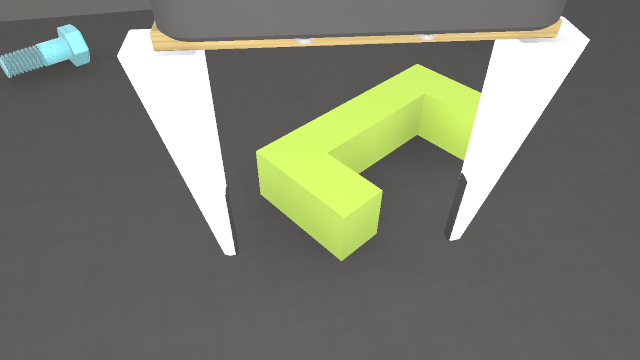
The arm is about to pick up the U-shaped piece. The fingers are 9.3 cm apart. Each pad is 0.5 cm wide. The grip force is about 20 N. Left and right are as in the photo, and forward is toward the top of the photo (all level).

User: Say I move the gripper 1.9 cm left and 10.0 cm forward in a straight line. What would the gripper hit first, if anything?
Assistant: The U-shaped piece
